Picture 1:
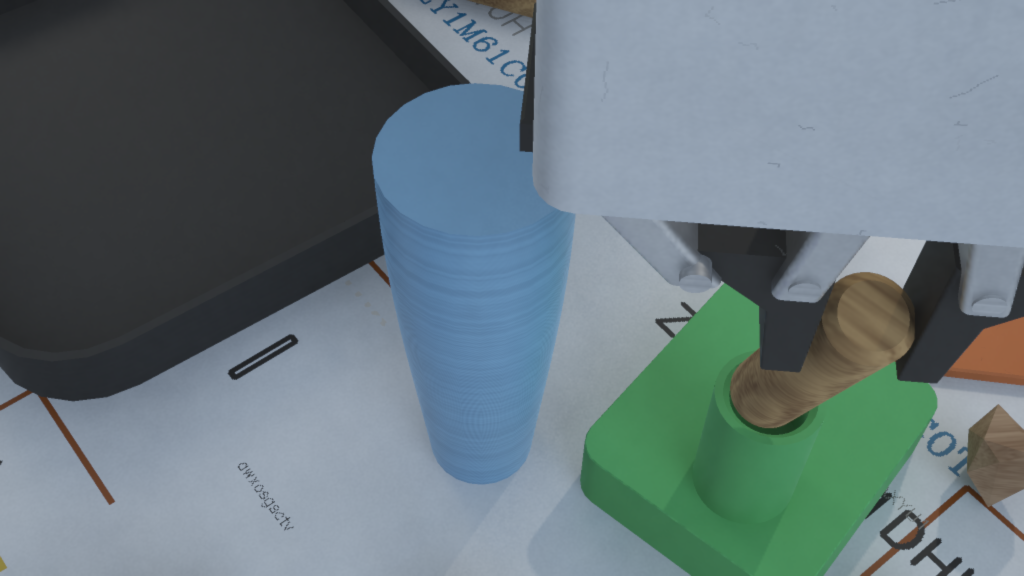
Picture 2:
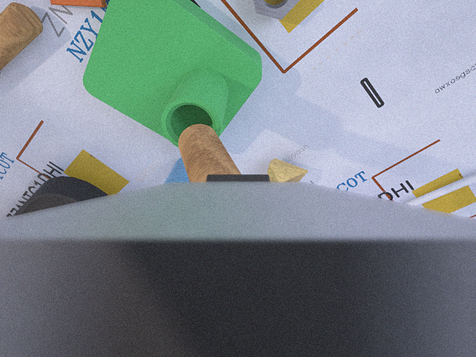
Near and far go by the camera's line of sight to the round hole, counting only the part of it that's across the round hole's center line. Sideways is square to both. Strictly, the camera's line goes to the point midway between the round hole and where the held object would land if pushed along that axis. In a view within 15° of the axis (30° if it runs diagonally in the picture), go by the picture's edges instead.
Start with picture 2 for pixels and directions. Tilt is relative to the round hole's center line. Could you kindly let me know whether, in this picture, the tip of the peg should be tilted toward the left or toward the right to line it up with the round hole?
The tip should be tilted toward the right.
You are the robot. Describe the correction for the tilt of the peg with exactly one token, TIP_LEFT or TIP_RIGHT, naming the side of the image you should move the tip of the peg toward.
TIP_RIGHT
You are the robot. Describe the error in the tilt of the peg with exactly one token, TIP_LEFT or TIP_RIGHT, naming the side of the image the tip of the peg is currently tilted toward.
TIP_LEFT
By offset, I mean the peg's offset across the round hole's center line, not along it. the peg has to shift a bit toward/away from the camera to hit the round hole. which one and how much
toward, 1 mm
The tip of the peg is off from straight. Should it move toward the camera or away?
toward
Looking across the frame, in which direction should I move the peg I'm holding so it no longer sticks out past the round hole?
To the left.
